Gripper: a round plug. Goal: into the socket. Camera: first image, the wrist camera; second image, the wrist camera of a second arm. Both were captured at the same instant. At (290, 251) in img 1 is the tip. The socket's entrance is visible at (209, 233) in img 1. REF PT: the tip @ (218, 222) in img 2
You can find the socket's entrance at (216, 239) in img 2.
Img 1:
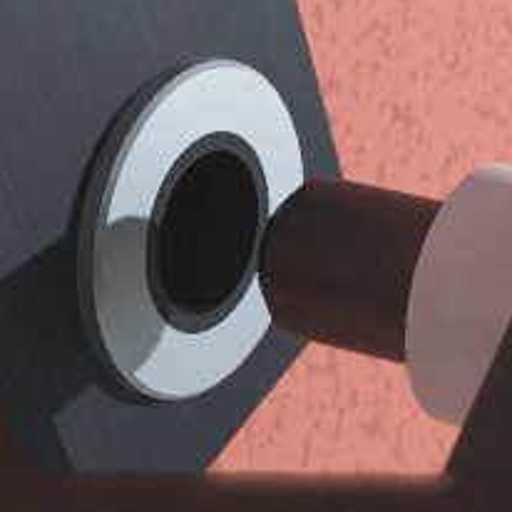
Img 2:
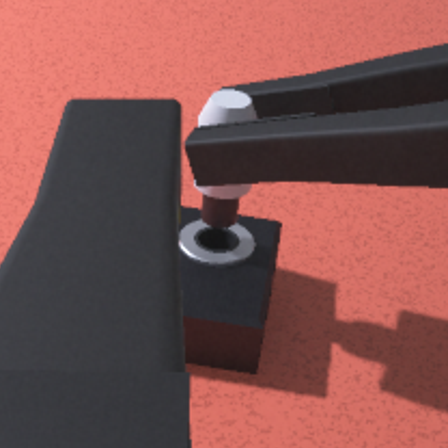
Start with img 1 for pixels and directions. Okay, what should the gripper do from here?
It's lined up and straight, so guide it straight in.
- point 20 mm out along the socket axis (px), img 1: (469, 293)
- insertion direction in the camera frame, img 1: [-0.92, -0.22, 0.31]
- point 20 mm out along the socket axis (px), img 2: (222, 184)
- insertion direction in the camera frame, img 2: [-0.06, 0.76, 0.65]
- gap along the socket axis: 6.4 mm
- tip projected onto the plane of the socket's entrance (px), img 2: (216, 239)
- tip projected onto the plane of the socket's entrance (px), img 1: (209, 233)
